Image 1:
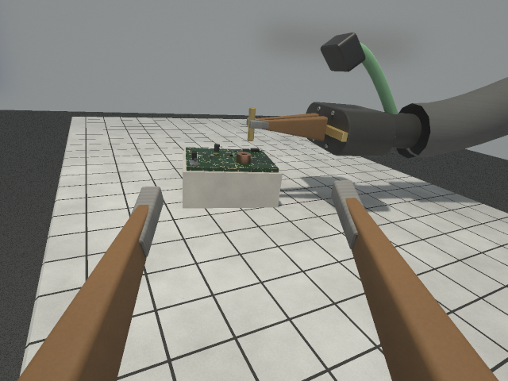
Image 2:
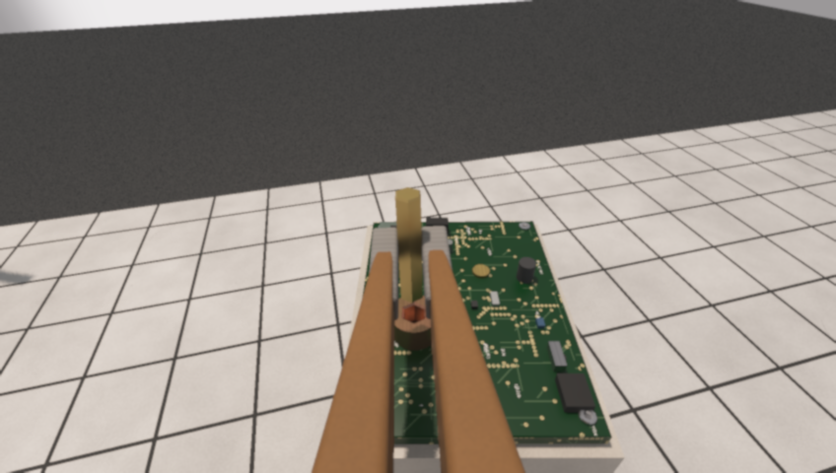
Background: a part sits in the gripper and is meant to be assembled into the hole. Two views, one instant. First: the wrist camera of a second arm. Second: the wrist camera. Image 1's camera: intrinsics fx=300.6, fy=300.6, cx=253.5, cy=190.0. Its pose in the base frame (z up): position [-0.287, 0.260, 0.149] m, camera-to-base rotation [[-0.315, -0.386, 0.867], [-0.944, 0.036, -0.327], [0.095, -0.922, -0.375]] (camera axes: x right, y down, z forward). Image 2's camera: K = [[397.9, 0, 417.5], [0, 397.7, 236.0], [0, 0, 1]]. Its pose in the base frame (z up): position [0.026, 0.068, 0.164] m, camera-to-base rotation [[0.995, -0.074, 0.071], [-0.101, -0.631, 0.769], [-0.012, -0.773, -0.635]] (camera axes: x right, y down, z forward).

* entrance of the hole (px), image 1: [244, 153]
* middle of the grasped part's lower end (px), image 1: [250, 140]
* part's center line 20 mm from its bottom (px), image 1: [251, 122]
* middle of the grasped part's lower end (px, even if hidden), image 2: [411, 294]
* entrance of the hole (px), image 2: [414, 312]
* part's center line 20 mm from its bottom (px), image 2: [409, 243]
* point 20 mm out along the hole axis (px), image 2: [413, 270]
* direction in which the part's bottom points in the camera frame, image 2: [0.02, 0.79, 0.61]
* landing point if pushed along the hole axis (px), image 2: [412, 327]
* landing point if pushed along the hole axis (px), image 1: [249, 154]

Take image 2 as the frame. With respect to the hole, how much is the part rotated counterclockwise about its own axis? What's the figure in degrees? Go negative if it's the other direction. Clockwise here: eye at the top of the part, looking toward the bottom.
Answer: 2

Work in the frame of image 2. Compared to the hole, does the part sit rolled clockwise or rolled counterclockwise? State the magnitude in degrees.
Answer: counterclockwise, 2 degrees

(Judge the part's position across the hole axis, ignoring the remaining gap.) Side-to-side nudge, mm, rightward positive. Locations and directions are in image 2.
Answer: 1 mm

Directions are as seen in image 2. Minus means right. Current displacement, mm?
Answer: 1 mm

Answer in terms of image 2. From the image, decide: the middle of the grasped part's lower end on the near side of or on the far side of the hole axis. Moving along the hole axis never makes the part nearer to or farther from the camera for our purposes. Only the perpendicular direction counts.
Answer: near side
